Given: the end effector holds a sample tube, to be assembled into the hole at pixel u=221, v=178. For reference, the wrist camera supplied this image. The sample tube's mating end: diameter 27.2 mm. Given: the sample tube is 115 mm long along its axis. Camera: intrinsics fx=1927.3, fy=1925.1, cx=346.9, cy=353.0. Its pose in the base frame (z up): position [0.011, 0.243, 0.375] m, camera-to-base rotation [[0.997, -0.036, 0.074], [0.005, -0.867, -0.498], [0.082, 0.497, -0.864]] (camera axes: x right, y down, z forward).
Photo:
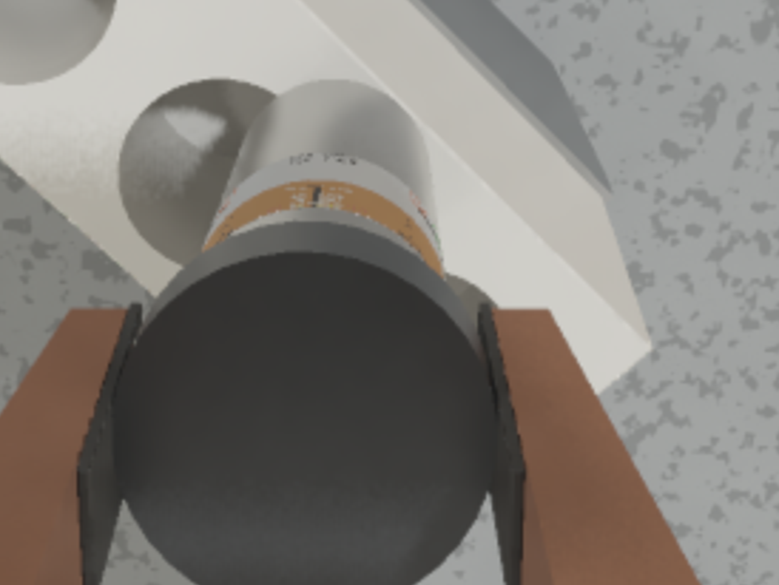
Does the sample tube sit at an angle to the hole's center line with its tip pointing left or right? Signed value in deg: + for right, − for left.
2

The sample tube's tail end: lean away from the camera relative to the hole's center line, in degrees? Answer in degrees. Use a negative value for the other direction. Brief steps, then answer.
Tip at [334, 173]
50 mm back along its center line: [324, 257]
If it were straight, that would be at [331, 317]
The difference has a component of 57.5 px toward the camera
At about 7.86 px/mm, that's 57.5 / 7.86 = 7.3 mm
Its tail end leans asin(7.3 / 50) = 8° that way, so its tip points away from the camera
So: -8

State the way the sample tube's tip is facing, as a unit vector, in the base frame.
[0.10, -0.23, -0.97]

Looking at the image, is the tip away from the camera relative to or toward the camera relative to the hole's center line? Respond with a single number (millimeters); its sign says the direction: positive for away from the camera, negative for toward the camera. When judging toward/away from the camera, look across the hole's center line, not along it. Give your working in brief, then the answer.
Tip at [334, 173], hole at [221, 178]
Gap along the axis ≈ 2.0 mm
Pushed straight in, it lands at [334, 168]
Its miss has a component of 21.1 px toward the camera
Scale that way ≈ 6.63 px/mm
Offset = 21.1 / 6.63 = 3.2 mm
So: -3.2

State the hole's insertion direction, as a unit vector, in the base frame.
[0.08, -0.08, -0.99]
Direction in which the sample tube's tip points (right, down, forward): [0.02, -0.28, 0.96]
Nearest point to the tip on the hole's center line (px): [220, 183]
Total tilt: 9°
